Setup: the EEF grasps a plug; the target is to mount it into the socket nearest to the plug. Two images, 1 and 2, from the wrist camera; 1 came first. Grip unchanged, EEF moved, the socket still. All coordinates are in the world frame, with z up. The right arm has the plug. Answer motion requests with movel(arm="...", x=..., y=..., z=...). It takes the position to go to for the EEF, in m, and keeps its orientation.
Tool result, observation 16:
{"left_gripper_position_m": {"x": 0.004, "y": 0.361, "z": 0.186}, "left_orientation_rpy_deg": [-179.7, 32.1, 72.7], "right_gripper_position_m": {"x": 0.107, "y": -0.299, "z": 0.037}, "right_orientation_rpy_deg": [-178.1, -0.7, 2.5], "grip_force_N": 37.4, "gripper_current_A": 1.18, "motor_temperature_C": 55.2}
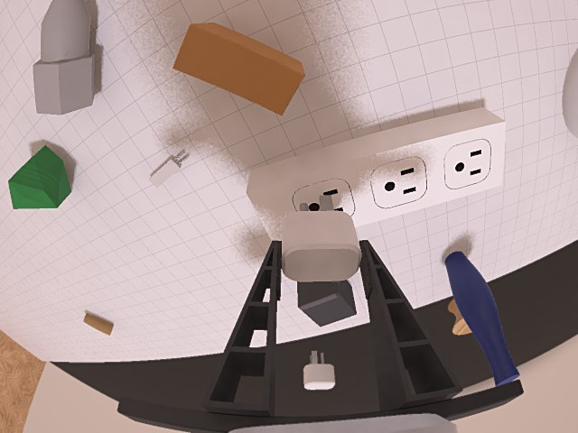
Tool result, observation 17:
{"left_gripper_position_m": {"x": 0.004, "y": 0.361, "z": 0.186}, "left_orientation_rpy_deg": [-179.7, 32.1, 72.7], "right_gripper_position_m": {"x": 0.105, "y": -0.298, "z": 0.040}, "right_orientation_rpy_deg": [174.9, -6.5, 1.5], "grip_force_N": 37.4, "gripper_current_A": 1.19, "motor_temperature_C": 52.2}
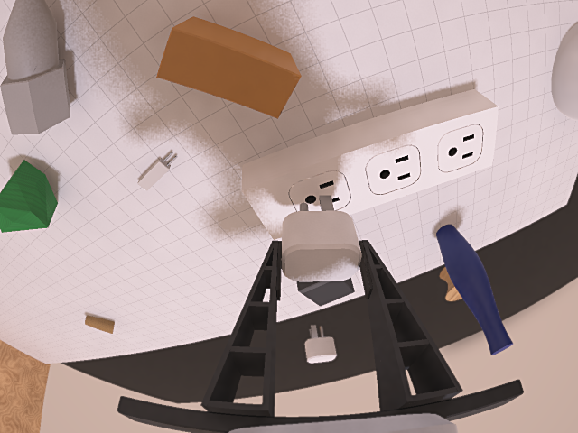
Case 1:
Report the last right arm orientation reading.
[174.9, -6.5, 1.5]
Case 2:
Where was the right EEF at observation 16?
{"x": 0.107, "y": -0.299, "z": 0.037}
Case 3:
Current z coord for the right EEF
0.040
